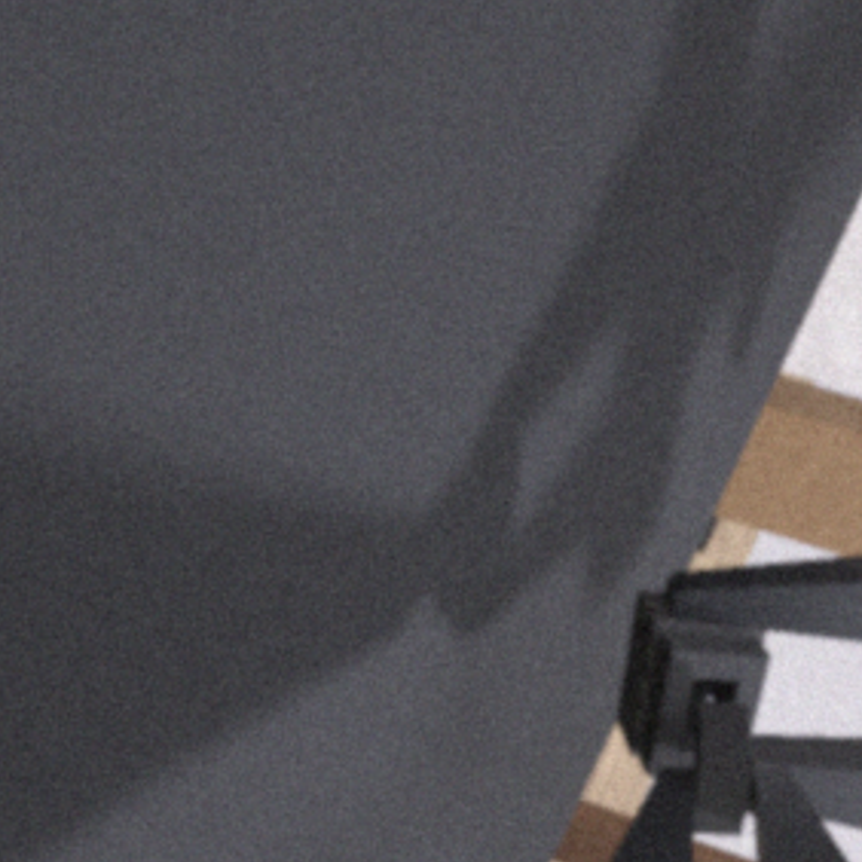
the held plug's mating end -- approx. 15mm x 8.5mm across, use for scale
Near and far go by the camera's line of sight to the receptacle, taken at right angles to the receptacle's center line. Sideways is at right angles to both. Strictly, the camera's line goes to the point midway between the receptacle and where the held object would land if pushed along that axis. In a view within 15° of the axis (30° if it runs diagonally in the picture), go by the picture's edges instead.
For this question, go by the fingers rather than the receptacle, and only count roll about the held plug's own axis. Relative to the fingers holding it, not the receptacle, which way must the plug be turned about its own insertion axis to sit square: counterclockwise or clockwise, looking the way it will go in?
Counterclockwise
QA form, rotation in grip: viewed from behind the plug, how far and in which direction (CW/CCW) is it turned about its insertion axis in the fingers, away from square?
5° CW
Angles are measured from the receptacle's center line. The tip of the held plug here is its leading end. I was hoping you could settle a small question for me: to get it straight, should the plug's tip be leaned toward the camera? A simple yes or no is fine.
No
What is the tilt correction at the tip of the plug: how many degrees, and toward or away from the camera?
8° away from the camera
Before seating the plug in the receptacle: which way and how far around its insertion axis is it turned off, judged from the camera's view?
counterclockwise 8°
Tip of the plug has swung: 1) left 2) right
2
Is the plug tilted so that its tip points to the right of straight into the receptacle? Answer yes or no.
yes
